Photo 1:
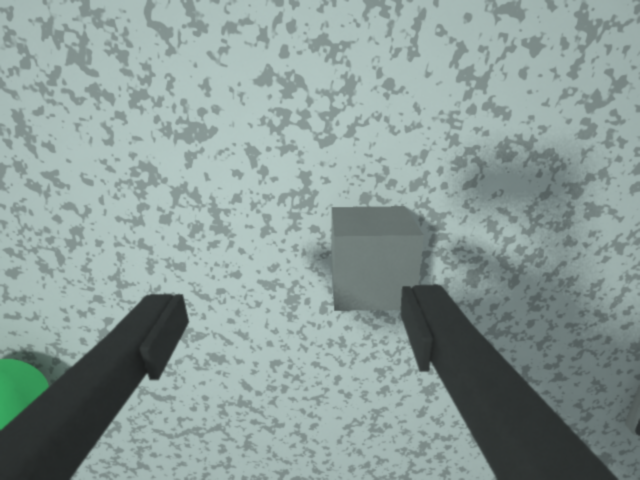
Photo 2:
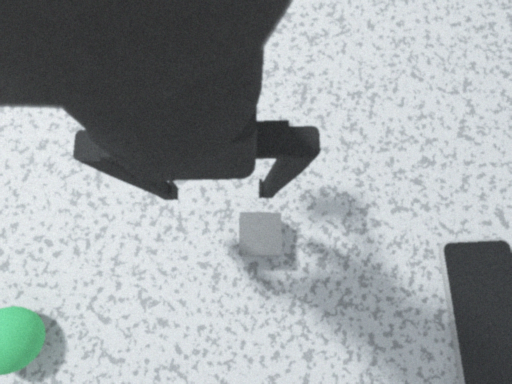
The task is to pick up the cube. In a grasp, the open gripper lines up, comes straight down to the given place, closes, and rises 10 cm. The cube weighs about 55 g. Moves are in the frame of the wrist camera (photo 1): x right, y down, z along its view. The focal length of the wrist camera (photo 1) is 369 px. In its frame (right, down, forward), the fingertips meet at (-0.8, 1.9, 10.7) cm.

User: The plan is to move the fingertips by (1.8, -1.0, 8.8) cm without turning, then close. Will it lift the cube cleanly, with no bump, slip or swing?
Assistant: No.

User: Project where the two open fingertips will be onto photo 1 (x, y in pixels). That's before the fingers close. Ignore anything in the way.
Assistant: (280, 258) and (398, 253)
